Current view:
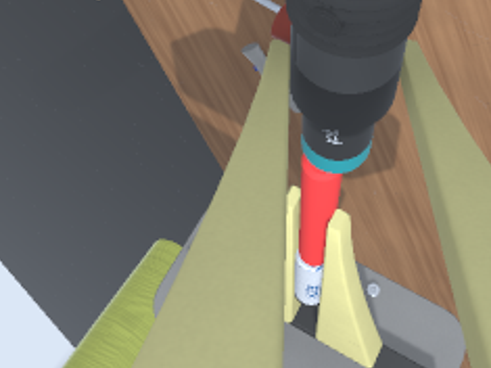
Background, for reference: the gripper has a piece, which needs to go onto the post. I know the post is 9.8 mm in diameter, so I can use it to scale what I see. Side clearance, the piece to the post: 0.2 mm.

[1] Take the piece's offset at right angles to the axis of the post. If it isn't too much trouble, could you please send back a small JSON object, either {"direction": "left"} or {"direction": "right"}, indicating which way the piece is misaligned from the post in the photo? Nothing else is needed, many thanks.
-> {"direction": "right"}
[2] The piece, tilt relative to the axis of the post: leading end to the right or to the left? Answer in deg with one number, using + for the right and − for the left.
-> 0
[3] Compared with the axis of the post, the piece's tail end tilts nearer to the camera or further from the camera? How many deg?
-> 4° further
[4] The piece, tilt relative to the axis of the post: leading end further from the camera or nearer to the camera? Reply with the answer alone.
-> nearer
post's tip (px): (323, 158)
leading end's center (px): (336, 141)
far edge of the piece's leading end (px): (339, 110)
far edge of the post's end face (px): (324, 143)
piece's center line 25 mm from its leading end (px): (343, 82)
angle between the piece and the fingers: 58°
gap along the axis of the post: 9.9 mm
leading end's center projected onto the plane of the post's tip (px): (334, 158)
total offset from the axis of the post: 2.6 mm
